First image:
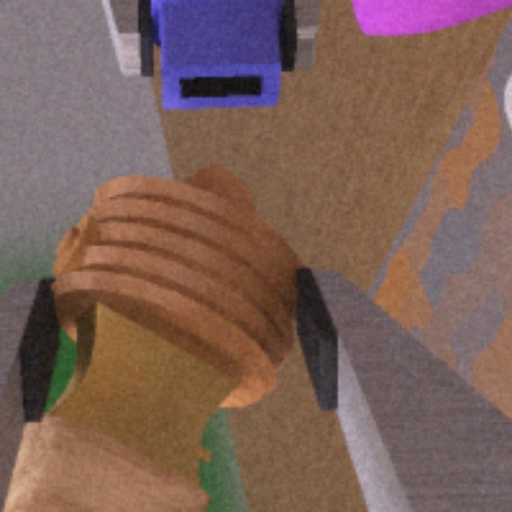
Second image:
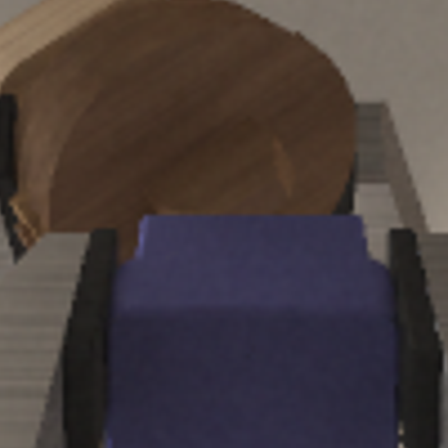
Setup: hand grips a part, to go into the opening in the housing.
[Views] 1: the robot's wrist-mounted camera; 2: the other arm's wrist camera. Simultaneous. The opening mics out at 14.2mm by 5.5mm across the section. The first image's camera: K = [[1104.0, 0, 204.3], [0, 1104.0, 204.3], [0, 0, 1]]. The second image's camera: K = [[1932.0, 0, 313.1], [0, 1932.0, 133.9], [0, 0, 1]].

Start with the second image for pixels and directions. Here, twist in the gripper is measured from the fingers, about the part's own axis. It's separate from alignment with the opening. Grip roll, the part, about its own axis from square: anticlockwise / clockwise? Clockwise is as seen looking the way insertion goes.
Clockwise
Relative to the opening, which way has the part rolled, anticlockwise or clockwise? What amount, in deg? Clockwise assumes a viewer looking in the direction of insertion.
29 degrees clockwise
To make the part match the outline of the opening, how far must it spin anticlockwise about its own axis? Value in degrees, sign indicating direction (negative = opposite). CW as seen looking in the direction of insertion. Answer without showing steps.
+29
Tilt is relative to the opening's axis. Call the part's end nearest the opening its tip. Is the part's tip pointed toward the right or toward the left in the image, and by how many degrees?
Toward the right, 21°
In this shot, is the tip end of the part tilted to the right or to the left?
It's tilted to the right.
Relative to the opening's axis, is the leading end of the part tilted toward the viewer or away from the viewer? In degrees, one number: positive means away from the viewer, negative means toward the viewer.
-1
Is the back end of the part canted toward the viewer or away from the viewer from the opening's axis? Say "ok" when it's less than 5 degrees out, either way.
ok
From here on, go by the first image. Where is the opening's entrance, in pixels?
(221, 86)
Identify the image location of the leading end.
(227, 177)
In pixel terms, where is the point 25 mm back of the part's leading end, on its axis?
(176, 304)
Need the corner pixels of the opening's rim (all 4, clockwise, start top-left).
(179, 77), (263, 75), (261, 95), (180, 98)
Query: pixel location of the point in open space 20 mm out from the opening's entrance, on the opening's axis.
(227, 182)
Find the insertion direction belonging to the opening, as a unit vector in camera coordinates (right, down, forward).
[-0.04, -0.84, 0.55]
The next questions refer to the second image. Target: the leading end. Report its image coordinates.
(253, 208)
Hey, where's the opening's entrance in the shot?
(253, 273)
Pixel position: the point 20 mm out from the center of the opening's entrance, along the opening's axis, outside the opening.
(253, 204)
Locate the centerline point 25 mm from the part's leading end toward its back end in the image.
(174, 145)
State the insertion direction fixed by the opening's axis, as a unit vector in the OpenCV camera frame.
[0.03, 0.28, -0.96]
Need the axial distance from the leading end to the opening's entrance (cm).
1.9
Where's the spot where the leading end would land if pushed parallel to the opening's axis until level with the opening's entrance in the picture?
(253, 273)
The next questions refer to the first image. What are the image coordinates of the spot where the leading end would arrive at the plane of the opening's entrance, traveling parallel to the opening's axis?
(221, 86)
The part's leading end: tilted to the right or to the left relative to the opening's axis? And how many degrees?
21 degrees right
